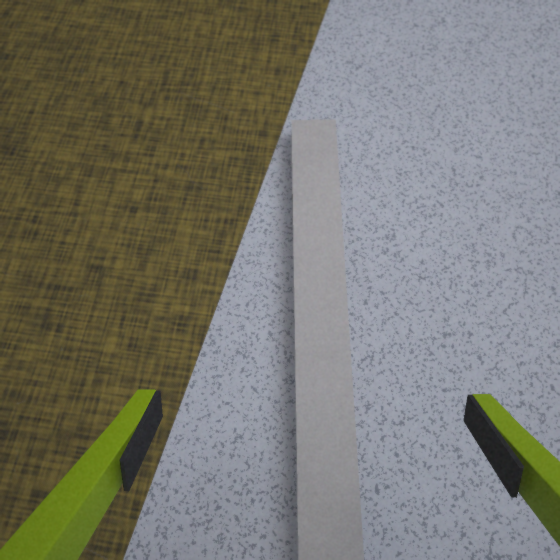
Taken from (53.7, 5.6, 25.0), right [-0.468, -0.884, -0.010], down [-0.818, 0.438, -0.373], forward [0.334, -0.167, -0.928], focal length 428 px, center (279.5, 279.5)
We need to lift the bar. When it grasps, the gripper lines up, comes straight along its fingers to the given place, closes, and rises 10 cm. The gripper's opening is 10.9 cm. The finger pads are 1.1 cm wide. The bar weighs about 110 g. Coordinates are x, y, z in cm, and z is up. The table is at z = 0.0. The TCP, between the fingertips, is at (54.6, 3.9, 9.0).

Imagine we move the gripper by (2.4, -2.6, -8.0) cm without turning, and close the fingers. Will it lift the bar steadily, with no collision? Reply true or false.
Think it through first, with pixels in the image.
Open fingertips: (226, 357) and (421, 359)
Their height above the table: 1.0 cm
Way in: clear.
The fingers overlap it by 1.1 cm from their tips.
Width at the pads: 3.0 cm
Once gripped, the pads press on it head-on.
Weight: about 110 g
Center of mass: (319, 303)
The pads can hold that.
Answer: true

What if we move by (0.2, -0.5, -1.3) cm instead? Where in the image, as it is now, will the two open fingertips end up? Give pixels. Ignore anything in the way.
(181, 396) and (459, 400)

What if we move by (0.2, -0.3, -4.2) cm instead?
(191, 406) and (431, 409)
